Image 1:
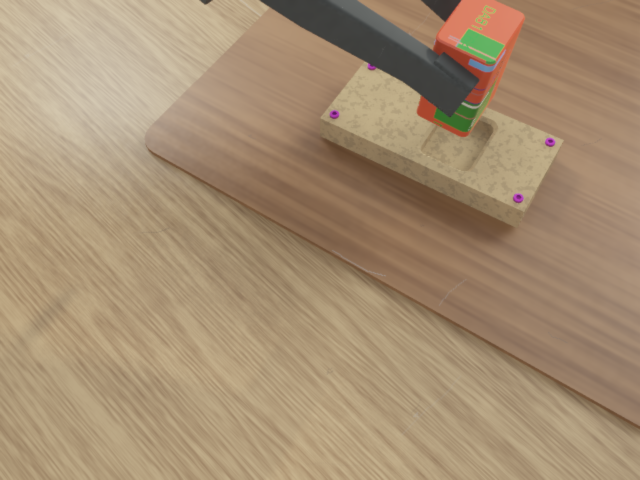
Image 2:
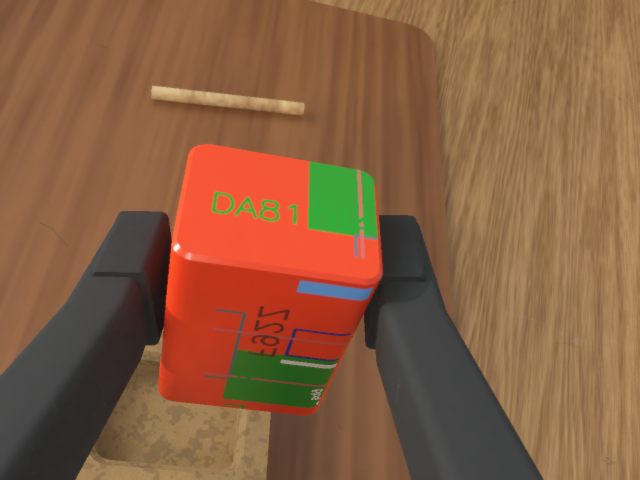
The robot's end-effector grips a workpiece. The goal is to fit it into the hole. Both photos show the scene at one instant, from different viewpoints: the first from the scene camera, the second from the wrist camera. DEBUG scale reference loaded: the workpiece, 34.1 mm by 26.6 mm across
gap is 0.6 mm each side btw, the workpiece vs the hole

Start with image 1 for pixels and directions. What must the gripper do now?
Swing the workpiece's rear end 4 degrees left, pivoting on its lower end. Shift the workpiece 4.8 mm right and 12.8 mm away from the camera. Then push it straight in.
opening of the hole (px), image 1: (458, 136)
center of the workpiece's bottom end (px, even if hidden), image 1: (455, 103)
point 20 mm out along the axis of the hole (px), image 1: (464, 110)
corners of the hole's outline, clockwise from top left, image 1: (448, 104), (496, 124), (467, 171), (418, 149)
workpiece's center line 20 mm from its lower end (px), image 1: (465, 73)
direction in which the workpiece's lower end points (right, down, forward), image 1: [-0.05, 0.48, 0.87]
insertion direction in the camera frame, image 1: [0.01, 0.52, 0.86]
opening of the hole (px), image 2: (172, 409)
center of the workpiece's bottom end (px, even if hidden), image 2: (243, 354)
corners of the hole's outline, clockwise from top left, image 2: (114, 353), (244, 368), (234, 469), (91, 455)
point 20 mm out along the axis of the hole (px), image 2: (177, 376)
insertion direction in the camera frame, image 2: [-0.22, 0.59, 0.78]
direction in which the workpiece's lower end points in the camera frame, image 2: [-0.22, 0.64, 0.73]
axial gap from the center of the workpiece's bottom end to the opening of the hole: 37.6 mm
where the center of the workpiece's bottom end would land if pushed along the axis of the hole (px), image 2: (224, 419)
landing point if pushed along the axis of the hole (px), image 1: (444, 153)

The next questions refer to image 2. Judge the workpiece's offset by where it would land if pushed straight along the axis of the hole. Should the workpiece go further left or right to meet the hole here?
left

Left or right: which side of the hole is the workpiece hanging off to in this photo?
right

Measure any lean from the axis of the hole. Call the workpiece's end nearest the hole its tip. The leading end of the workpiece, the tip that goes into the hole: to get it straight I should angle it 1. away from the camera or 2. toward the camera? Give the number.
1

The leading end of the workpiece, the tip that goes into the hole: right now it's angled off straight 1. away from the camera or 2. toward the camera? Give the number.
2
